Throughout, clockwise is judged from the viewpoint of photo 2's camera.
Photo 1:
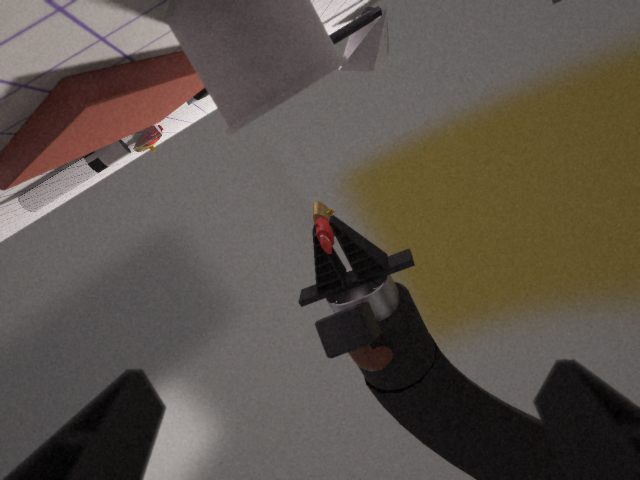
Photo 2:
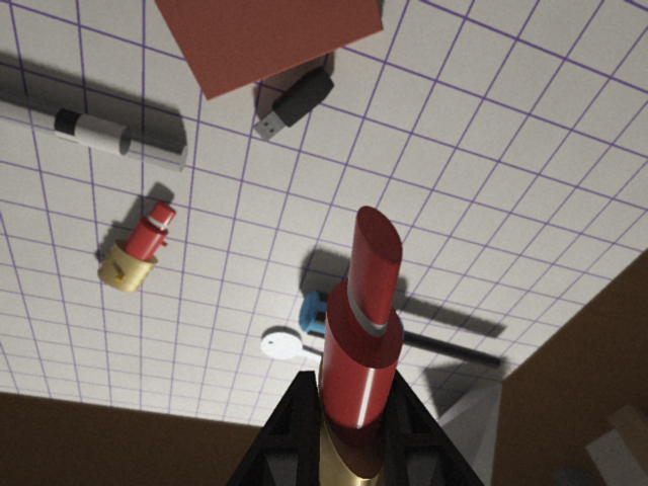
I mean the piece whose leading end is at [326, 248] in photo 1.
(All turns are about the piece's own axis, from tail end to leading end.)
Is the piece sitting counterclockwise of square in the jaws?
yes
